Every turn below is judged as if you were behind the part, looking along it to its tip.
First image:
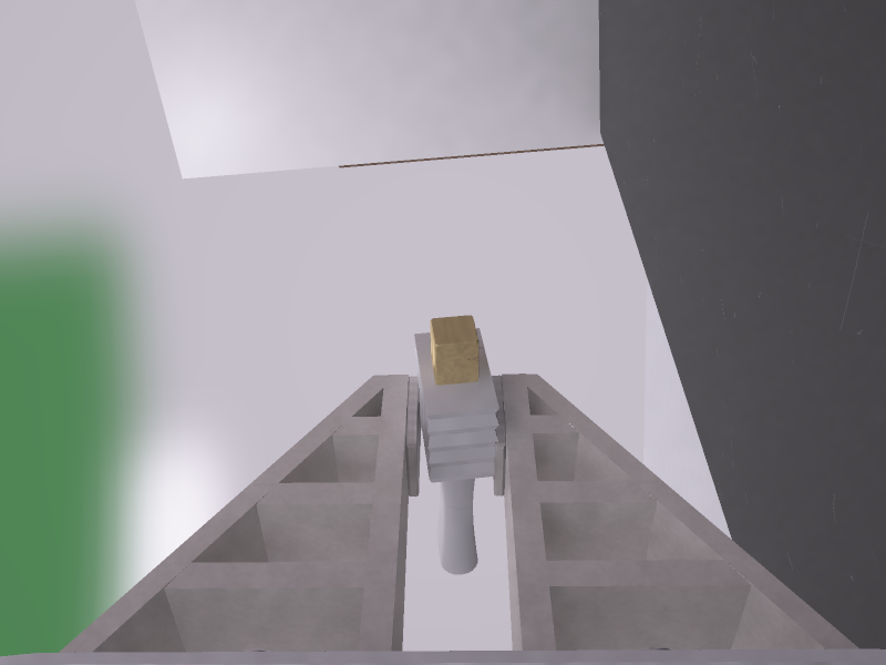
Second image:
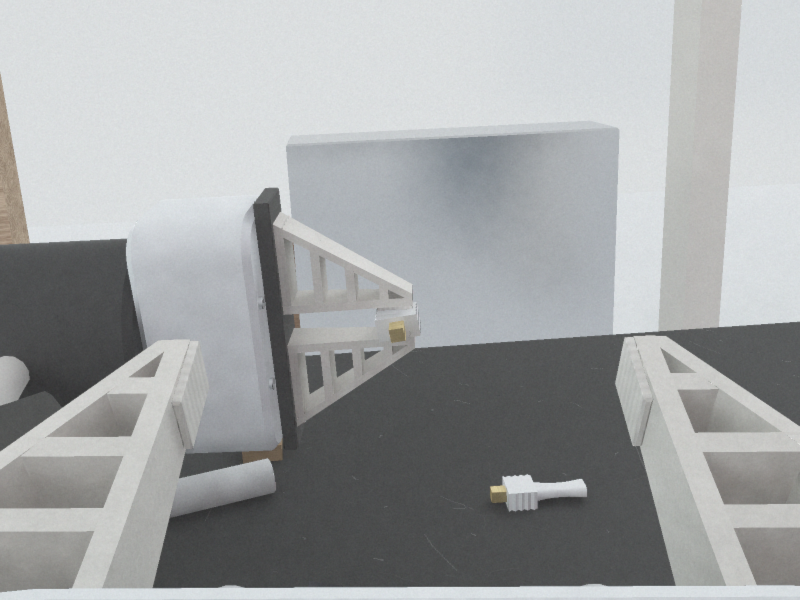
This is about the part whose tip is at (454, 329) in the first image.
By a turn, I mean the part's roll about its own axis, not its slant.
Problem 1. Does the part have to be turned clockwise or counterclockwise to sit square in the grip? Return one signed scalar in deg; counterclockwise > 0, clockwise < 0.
+7
